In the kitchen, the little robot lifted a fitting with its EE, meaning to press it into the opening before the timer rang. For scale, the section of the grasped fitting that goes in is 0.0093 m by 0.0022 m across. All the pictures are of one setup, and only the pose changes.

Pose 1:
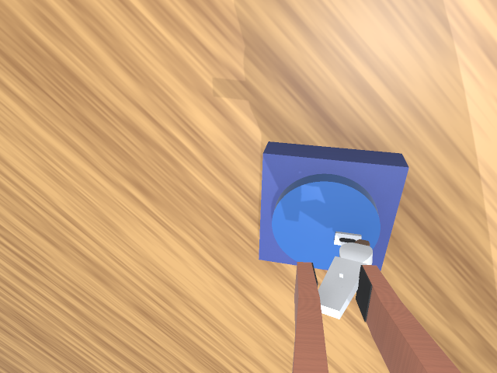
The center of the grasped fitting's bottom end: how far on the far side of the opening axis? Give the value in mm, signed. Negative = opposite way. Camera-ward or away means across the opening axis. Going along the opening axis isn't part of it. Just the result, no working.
-1.1
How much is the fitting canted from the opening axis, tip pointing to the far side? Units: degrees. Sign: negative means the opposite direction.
+6
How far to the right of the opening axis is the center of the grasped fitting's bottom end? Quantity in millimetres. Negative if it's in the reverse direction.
+10.1
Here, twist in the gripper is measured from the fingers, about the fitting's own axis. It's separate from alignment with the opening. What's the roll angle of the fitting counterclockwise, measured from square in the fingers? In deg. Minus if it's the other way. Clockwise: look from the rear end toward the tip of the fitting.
+9
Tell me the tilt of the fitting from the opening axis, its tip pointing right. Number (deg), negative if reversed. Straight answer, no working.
+20
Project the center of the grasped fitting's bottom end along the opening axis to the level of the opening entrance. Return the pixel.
[363, 238]

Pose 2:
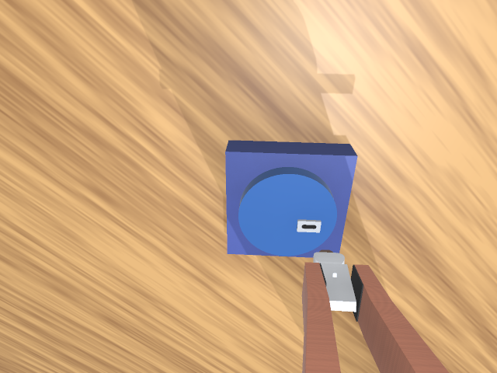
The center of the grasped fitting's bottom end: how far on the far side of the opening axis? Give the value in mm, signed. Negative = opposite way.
+7.8
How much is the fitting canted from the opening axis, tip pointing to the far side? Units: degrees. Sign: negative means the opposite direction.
+17
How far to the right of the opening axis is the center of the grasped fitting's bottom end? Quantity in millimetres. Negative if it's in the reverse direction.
+7.7
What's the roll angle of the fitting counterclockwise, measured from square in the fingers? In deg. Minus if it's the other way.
+2
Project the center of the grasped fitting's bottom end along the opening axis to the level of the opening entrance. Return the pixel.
[321, 233]
